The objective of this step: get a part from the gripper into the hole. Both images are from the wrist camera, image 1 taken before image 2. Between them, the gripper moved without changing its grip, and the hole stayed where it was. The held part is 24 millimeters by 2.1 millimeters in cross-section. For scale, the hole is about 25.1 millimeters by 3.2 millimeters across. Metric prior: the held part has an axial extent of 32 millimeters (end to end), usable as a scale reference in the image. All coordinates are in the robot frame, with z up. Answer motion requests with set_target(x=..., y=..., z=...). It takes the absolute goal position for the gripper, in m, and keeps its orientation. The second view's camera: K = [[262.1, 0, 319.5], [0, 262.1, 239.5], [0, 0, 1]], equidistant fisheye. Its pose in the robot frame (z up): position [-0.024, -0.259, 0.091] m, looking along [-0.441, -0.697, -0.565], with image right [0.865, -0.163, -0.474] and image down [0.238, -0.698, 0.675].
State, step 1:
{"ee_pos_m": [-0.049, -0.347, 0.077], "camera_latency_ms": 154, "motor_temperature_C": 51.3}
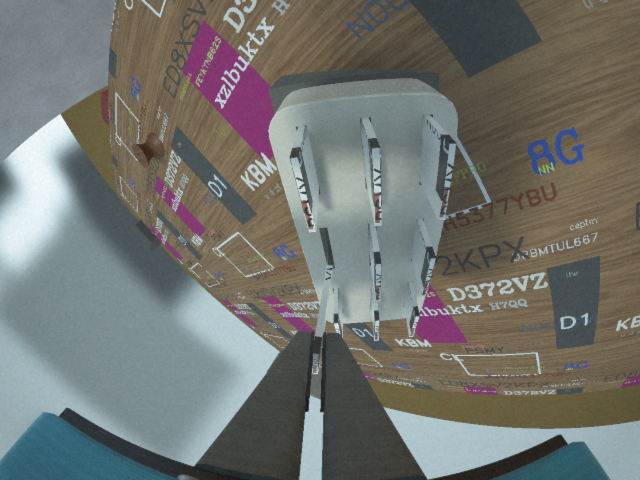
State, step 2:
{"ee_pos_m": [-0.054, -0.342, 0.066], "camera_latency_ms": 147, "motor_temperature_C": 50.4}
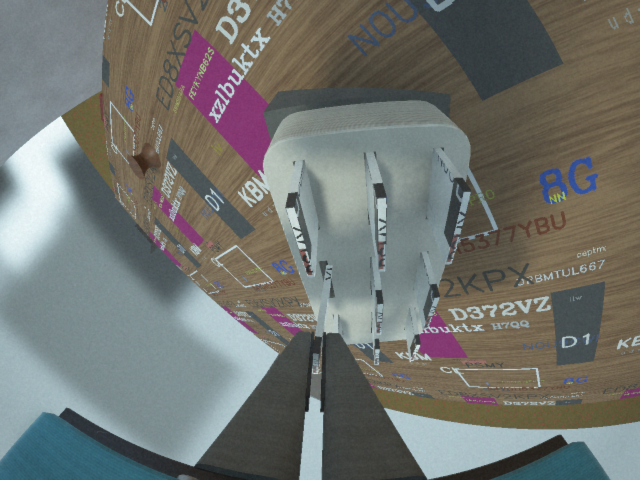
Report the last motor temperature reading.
50.4 C
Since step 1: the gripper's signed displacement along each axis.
[-0.005, 0.005, -0.011]
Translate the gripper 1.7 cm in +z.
set_target(x=-0.054, y=-0.342, z=0.083)
